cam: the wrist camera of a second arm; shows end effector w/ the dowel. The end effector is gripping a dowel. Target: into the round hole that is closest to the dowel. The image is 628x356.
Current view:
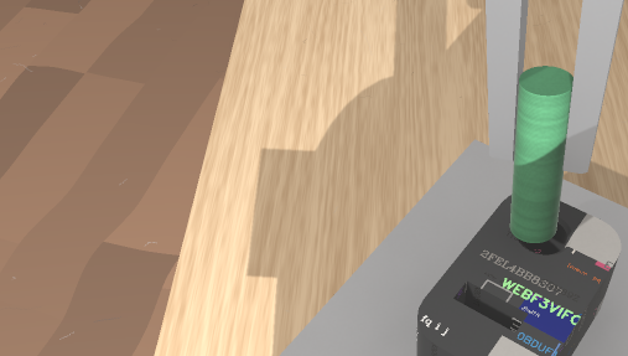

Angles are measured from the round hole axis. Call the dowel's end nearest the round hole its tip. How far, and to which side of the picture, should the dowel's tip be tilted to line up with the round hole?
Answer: 4° to the left

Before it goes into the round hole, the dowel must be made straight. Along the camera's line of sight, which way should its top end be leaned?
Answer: Toward the camera

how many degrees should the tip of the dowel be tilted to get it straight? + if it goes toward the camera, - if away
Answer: -6°

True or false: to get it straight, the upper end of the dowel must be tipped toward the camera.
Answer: True

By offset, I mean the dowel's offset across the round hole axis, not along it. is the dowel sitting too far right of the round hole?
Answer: no

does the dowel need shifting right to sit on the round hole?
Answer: yes

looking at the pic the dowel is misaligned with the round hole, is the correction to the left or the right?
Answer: to the right
